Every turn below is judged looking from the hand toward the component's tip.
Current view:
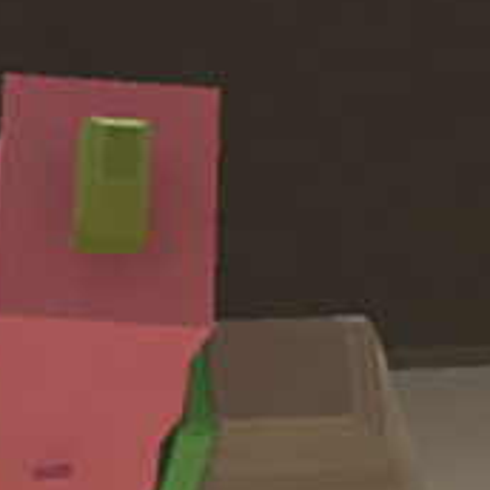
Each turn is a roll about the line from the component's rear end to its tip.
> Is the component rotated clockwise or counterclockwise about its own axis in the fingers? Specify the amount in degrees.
6 degrees counterclockwise
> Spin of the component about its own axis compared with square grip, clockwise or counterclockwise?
counterclockwise
